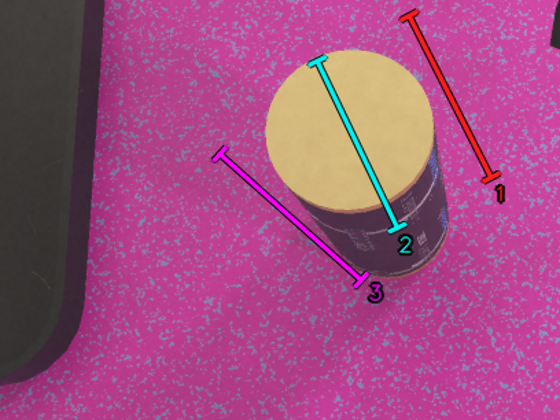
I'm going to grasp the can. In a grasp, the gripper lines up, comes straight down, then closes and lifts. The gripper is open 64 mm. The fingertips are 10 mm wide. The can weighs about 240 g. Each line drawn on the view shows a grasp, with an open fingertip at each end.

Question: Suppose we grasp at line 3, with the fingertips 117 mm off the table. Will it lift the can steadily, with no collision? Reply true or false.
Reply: false
